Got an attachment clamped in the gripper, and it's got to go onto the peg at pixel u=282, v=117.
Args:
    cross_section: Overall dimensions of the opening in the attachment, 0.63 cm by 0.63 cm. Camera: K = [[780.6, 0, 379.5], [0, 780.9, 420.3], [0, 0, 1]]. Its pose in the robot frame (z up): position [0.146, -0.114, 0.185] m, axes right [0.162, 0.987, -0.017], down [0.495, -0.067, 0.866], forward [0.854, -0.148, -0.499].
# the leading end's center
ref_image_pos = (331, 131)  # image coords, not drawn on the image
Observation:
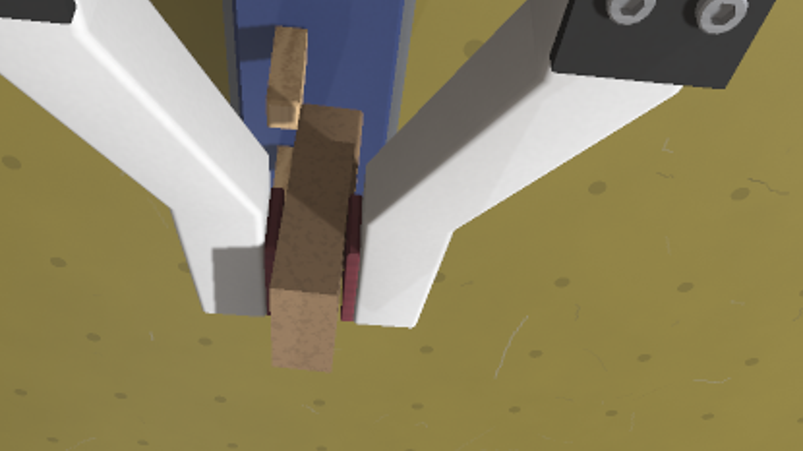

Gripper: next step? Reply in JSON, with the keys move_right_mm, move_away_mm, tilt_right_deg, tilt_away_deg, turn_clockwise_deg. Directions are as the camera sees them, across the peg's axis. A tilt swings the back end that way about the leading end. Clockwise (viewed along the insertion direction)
{"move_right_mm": -8.2, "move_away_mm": 6.9, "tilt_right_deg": 3, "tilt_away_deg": 1, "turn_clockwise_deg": 0}
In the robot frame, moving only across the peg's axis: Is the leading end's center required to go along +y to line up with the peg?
no
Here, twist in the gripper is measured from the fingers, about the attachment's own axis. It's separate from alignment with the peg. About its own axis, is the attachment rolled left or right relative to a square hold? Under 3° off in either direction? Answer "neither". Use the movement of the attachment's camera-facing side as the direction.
neither
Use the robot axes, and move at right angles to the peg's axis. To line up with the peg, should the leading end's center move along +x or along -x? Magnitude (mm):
+x, 3.9 mm
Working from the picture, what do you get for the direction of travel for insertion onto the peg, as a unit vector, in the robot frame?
[0.00, 0.00, -1.00]
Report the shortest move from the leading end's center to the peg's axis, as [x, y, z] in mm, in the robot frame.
[3.9, -9.9, 0.0]
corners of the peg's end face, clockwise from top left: (269, 104), (296, 107), (296, 129), (270, 126)
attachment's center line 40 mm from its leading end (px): (303, 327)
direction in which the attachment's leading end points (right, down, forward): [0.06, -0.85, 0.52]
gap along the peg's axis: 10.2 mm
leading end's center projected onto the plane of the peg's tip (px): (333, 90)
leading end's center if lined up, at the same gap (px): (278, 157)
